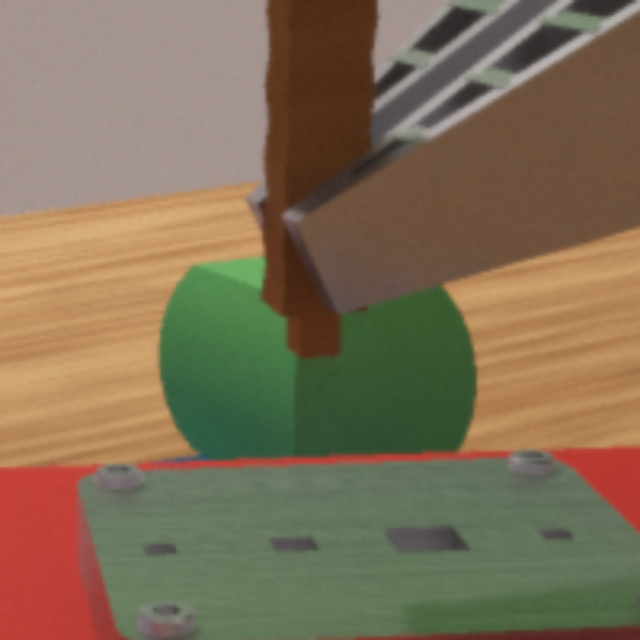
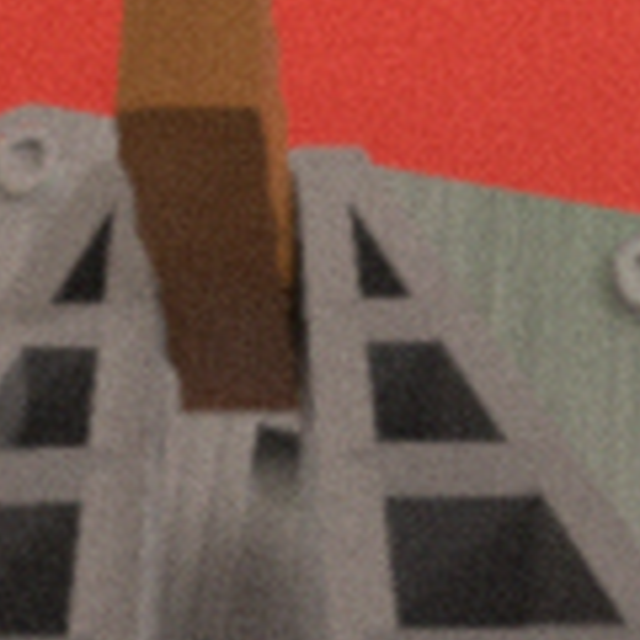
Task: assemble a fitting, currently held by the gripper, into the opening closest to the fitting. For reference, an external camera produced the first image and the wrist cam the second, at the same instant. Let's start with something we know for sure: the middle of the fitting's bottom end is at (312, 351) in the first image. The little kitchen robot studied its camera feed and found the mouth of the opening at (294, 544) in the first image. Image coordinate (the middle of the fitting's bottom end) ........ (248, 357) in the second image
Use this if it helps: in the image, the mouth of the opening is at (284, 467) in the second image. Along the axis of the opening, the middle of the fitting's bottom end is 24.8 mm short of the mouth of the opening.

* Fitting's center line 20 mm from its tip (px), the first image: (317, 186)
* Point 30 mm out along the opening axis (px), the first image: (297, 303)
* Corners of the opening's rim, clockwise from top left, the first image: (269, 538), (311, 536), (319, 550), (276, 552)
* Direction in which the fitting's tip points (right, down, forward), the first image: [0.00, 0.96, 0.28]
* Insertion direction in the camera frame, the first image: [0.00, 0.98, 0.21]
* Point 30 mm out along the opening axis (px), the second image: (293, 312)
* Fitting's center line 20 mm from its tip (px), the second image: (226, 225)
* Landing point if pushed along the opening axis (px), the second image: (246, 481)
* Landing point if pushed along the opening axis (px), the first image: (309, 551)
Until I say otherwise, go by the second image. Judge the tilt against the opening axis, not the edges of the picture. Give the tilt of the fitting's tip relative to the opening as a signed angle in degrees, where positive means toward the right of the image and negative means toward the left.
+4°
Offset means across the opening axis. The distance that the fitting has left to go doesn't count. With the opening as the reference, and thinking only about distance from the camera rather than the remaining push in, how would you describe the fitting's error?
Closer to the camera than the target
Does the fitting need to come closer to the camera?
No.
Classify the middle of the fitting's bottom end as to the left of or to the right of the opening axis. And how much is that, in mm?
2.9 mm left
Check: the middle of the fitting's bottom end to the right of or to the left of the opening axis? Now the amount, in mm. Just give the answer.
2.9 mm left
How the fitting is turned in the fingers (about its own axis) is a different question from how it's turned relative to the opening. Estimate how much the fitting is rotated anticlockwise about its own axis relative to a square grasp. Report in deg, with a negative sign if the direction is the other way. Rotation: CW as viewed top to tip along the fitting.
-2
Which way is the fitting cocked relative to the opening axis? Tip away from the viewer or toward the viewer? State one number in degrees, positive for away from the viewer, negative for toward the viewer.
-1
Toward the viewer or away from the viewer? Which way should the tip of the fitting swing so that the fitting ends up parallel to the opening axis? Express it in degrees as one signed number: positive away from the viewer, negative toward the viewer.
1
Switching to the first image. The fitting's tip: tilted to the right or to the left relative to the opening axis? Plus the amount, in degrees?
1° left
